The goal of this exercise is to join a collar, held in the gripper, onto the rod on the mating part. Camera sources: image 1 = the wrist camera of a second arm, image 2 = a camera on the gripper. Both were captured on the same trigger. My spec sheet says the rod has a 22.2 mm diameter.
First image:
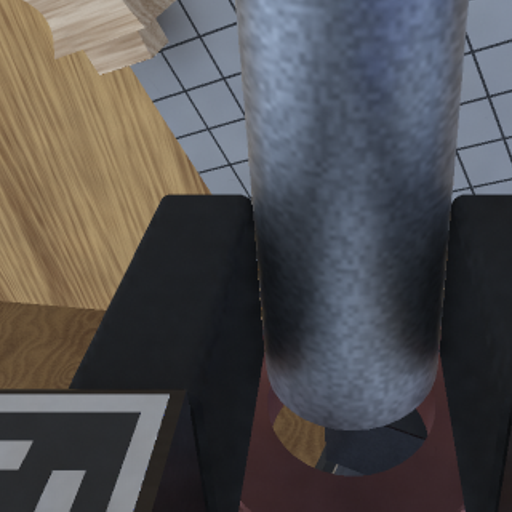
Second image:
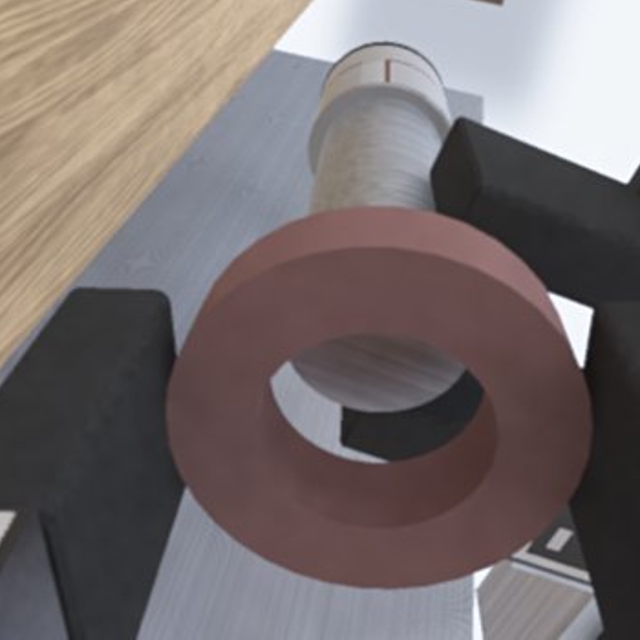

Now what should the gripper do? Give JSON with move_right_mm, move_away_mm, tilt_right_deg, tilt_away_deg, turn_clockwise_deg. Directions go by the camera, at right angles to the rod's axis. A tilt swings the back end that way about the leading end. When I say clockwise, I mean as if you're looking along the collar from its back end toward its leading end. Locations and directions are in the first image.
{"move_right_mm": 0.0, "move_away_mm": 0.0, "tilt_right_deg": 2, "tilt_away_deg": -1, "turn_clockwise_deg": 0}
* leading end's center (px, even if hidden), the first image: [351, 396]
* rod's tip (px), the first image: [351, 355]
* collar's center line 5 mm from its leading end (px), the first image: [350, 420]
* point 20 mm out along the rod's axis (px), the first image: [351, 456]
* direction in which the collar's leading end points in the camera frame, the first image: [0.03, -0.88, -0.48]
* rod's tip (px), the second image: [378, 335]
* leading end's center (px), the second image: [377, 377]
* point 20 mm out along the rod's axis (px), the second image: [375, 466]
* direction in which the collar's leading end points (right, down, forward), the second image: [0.06, -0.38, 0.92]
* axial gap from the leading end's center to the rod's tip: 7.6 mm
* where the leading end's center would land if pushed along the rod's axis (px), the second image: [378, 335]
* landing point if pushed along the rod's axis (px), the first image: [351, 355]
